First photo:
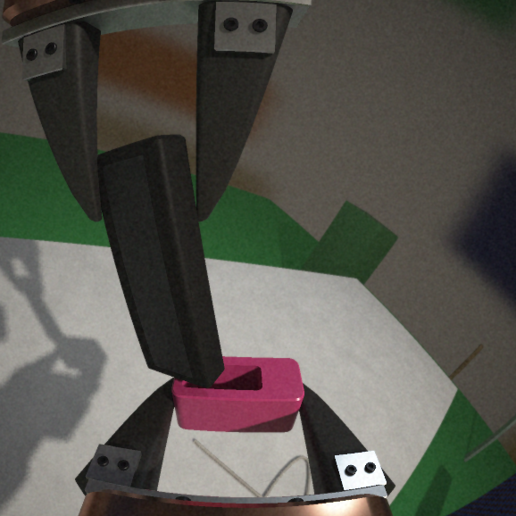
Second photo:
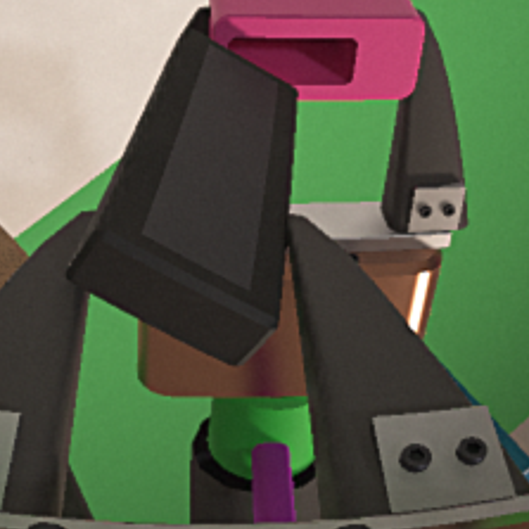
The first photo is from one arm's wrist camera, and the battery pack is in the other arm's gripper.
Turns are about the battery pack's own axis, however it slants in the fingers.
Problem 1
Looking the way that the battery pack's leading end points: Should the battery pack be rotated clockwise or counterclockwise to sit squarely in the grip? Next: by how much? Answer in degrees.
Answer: 27 degrees counterclockwise
